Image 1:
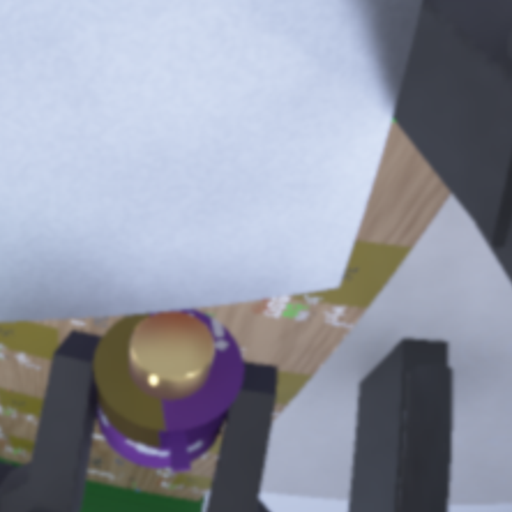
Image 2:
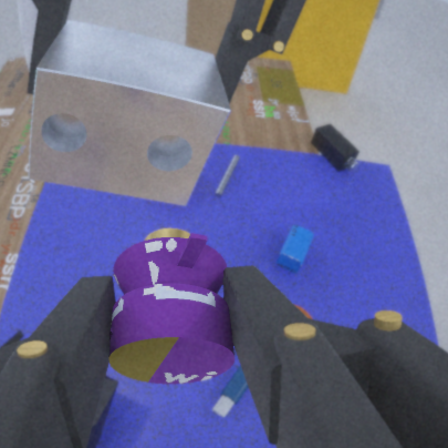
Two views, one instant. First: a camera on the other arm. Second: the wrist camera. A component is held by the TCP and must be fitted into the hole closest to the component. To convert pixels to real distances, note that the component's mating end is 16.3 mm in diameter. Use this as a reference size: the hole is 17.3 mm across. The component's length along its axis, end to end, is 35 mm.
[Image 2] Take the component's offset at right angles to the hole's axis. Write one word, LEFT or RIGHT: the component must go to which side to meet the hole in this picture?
RIGHT
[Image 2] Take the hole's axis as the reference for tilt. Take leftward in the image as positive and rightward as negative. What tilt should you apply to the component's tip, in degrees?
2°
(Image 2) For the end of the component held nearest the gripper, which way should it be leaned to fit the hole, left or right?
right
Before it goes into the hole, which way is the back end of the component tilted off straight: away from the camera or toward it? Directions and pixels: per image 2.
The back end is tilted 2° toward the camera.
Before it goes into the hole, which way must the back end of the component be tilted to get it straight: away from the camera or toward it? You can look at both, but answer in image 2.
The back end must be tilted 2° away from the camera.
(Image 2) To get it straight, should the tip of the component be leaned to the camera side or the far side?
Lean it 2° to the camera side.
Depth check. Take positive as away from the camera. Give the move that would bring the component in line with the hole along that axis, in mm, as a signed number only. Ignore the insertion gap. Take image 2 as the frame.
+4.6
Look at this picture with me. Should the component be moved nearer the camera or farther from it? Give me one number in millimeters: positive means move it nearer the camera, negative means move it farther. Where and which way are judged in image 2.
-4.6 mm
